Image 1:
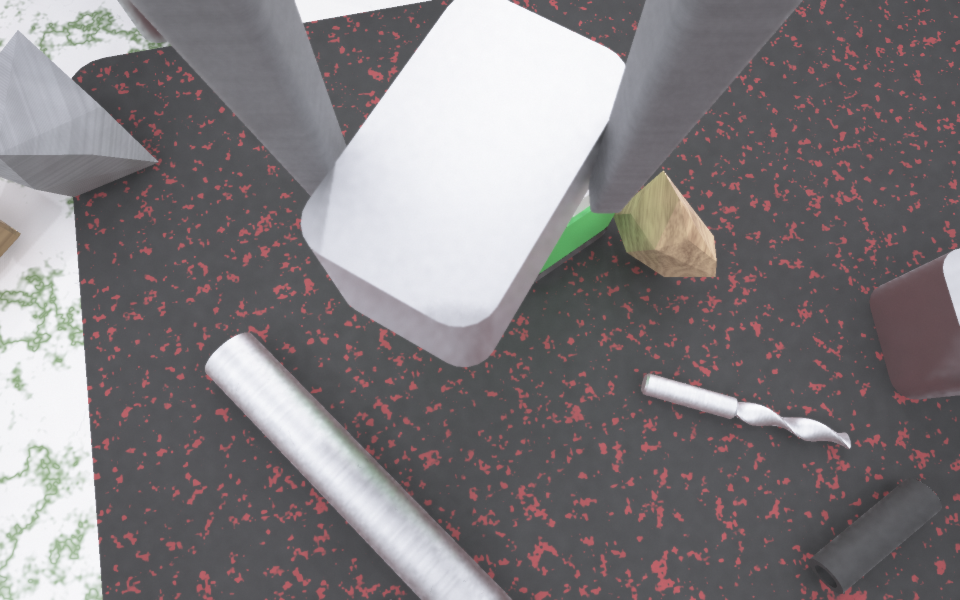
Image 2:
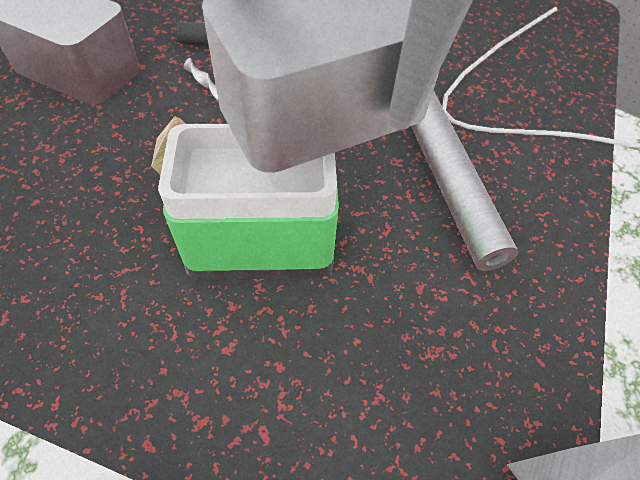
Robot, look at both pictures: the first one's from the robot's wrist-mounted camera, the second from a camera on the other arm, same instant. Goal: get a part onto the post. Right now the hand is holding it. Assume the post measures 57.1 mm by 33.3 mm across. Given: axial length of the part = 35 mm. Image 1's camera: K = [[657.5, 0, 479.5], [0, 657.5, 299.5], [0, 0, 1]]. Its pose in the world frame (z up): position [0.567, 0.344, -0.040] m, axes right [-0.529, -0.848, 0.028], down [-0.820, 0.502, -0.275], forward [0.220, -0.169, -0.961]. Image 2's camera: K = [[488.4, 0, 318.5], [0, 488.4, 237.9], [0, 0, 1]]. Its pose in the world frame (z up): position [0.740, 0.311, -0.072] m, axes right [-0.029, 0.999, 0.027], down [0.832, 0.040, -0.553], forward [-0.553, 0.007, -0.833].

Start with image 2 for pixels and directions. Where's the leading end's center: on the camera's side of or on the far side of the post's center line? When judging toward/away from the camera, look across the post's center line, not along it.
far side
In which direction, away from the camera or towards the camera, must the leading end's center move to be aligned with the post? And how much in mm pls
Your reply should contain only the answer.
towards, 9.6 mm
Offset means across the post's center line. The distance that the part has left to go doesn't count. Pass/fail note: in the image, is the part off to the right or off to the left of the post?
Off to the right
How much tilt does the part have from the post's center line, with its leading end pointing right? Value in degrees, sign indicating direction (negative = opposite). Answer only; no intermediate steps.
-1
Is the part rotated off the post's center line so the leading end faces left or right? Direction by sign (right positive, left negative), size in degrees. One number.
-1
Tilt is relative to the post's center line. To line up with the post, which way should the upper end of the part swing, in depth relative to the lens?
Away from the lens
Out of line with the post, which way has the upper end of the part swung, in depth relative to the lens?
Toward the lens
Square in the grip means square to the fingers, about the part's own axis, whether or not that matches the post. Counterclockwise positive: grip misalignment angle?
-31°
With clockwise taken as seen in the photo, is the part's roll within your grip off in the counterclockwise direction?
No
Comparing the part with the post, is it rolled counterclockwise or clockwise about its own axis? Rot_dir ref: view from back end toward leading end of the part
counterclockwise
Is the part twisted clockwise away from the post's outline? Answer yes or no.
No
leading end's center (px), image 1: (472, 223)
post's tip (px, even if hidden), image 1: (525, 161)
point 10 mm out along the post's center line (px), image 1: (529, 142)
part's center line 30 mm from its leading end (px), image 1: (470, 158)
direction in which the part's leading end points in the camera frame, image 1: [0.00, 0.29, 0.96]
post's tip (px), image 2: (249, 158)
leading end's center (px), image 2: (323, 107)
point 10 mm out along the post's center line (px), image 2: (247, 137)
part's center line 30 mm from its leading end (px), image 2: (328, 24)
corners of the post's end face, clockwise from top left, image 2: (170, 124), (332, 123), (337, 196), (156, 199)
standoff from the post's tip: 13.0 mm
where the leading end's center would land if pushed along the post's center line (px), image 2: (322, 136)
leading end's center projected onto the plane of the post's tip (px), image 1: (471, 243)
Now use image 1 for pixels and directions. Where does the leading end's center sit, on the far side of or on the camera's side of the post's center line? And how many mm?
camera's side, 24.4 mm
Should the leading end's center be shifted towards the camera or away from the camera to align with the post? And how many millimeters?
away, 24.4 mm
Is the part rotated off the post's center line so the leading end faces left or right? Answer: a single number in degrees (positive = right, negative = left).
2
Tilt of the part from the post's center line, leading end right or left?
right
